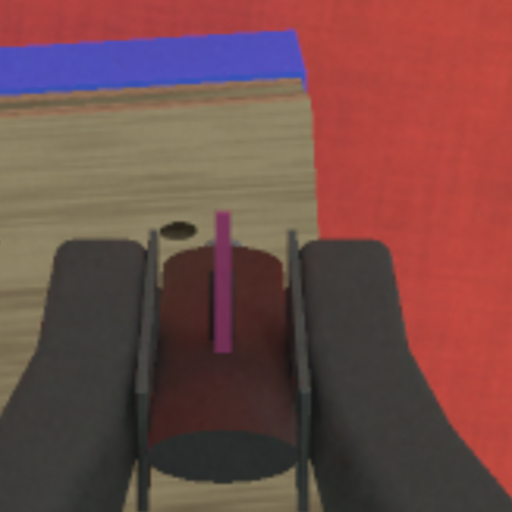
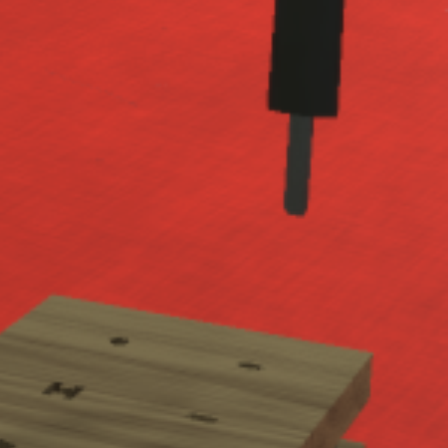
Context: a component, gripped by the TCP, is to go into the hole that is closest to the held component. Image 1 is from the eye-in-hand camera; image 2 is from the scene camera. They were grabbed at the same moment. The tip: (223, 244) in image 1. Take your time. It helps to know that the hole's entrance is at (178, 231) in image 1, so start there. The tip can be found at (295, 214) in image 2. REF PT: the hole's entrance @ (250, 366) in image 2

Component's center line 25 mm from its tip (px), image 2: (307, 39)
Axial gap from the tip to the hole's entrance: 23 mm

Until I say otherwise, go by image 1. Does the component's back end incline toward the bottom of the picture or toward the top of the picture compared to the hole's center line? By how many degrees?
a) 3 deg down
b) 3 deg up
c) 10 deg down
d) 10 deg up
b

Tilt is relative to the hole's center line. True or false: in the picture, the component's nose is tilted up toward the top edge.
False
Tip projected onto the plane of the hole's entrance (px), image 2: (285, 365)

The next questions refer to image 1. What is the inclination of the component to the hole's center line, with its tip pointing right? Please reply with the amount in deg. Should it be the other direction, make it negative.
1
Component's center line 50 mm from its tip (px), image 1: (223, 335)
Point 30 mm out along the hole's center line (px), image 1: (177, 289)

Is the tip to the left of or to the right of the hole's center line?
Right
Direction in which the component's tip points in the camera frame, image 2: [-0.06, 0.98, 0.21]
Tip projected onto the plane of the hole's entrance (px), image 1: (219, 205)

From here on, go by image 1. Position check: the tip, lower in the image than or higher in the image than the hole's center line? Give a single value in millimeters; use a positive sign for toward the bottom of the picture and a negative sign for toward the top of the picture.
-3

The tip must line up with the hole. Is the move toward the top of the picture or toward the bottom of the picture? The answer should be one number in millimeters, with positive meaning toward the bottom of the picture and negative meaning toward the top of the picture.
3
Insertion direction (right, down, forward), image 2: [-0.05, 0.96, 0.27]

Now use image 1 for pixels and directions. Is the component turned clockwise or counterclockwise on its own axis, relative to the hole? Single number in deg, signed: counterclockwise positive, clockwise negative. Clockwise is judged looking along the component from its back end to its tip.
-3
